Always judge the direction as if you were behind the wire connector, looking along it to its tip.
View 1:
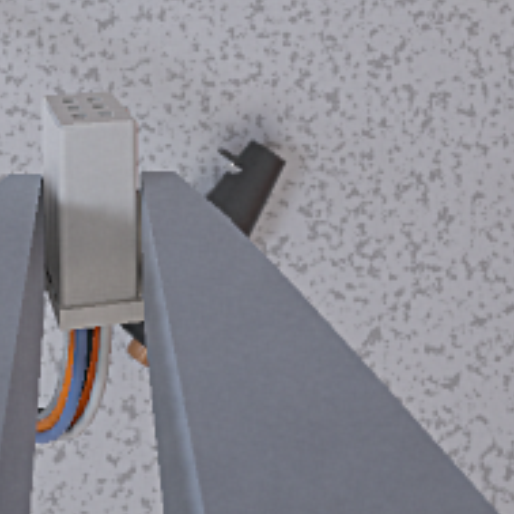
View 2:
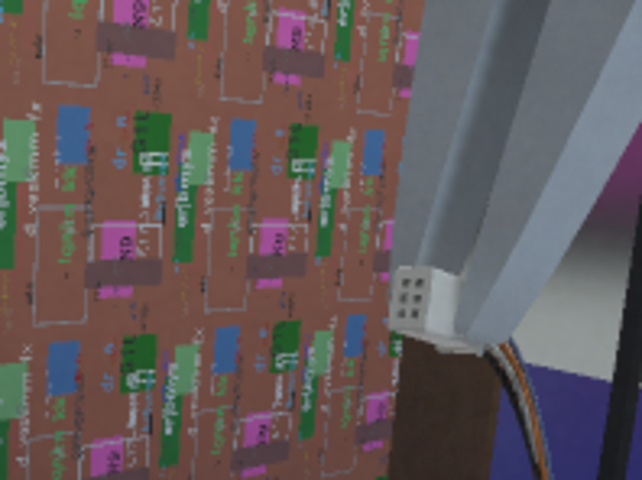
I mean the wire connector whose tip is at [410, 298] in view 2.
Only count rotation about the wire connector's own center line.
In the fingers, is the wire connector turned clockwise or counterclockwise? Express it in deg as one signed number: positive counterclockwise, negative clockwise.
-12

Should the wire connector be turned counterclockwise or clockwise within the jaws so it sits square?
Counterclockwise
